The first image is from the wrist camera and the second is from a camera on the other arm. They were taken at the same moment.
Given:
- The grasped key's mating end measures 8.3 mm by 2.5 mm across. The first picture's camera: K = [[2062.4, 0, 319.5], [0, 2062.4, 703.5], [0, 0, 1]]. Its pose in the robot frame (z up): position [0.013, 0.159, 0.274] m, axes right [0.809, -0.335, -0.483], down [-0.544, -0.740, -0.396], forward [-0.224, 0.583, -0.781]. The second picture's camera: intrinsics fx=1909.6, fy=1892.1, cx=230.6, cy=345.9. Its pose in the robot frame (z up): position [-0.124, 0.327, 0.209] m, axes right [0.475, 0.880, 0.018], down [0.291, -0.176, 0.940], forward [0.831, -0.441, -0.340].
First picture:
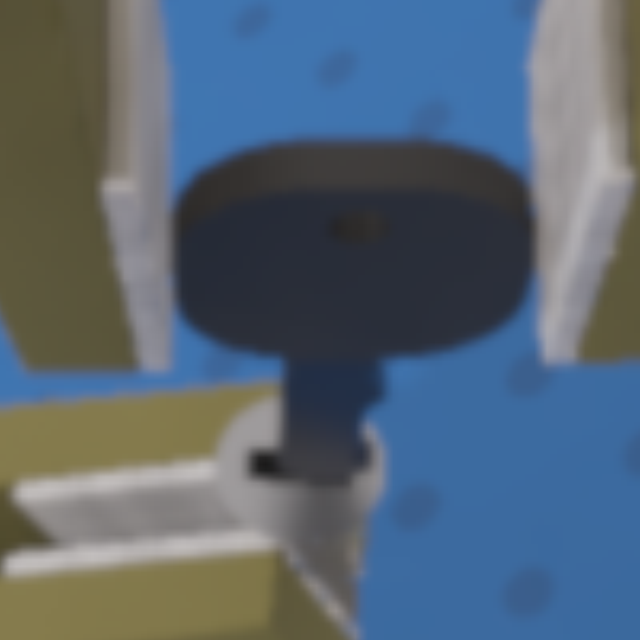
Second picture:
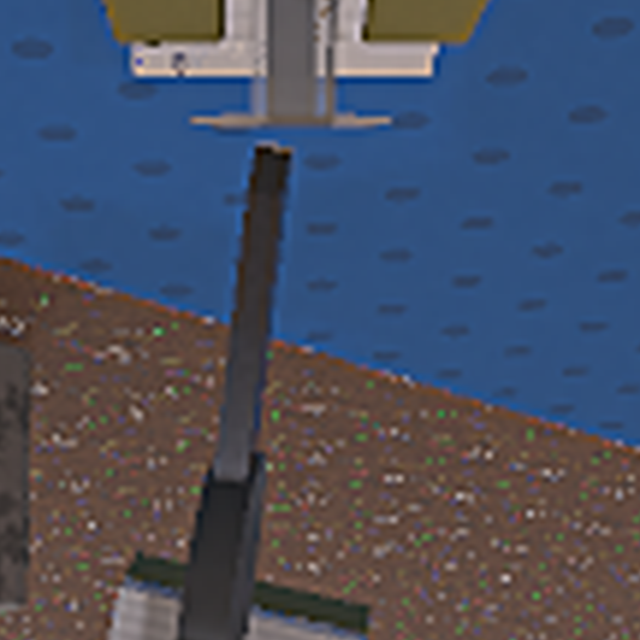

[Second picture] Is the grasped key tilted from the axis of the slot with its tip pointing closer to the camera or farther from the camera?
Closer
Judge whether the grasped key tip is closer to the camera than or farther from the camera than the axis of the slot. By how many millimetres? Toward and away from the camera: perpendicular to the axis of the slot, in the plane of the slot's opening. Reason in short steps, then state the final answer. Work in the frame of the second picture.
The second picture: tip at [274, 146], slot at [291, 120]
The first picture: tip at [326, 469], slot at [300, 467]
Let g be the gap along the axis, d the offset away from the second picture's camera, and s the offset to the right in the second picture
s ≈ -1.1 mm
In the second picture it looks 1.9 mm out along the axis: 1.0 g - 0.06 d = 1.9
In the first picture it looks 2.2 mm across the axis (right is positive): 1.0 d + 0.04 s = 2.2
Solving: g = 2.0 mm, d = 2.2 mm
Final answer: 2.2 mm farther
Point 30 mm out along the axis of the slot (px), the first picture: [303, 255]
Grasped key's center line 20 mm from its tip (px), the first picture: [339, 362]
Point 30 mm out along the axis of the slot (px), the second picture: [288, 531]
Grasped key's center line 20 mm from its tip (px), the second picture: [242, 414]
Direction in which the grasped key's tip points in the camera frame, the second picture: [0.12, -0.97, -0.21]
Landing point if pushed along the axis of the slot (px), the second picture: [274, 118]
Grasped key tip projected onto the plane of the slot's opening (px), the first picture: [325, 481]
